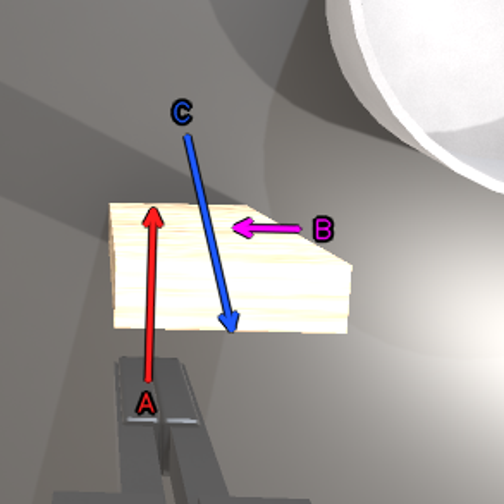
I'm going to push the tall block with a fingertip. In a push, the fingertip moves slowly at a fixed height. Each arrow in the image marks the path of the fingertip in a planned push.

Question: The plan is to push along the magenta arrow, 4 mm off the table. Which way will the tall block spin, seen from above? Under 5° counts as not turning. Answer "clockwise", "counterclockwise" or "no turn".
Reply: no turn
